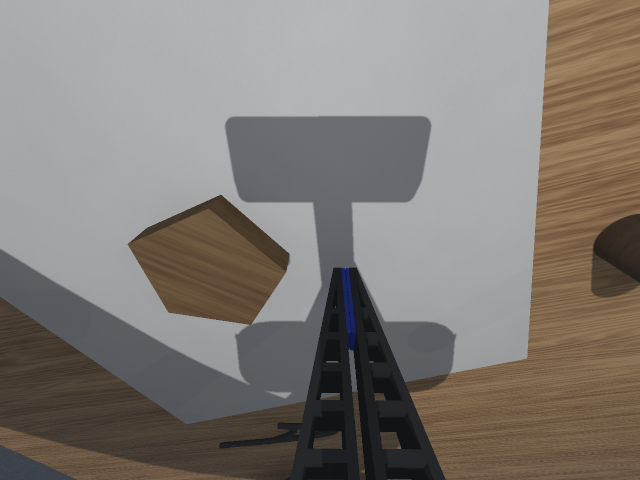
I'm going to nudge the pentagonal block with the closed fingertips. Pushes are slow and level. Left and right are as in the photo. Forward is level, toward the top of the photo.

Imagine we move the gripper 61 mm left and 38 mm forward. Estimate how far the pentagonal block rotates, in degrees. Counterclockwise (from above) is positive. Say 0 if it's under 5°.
50

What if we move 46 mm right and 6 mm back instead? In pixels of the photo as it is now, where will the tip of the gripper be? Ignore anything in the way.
[436, 287]
